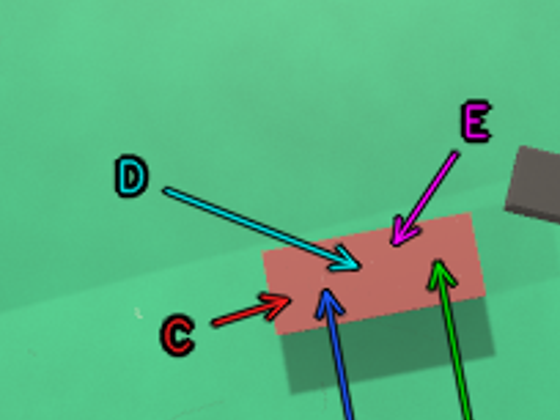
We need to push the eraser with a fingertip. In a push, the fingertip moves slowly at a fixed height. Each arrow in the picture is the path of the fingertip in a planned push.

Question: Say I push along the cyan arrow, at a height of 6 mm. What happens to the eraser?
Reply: It slides, and turns counterclockwise by about 25° (seen from above).
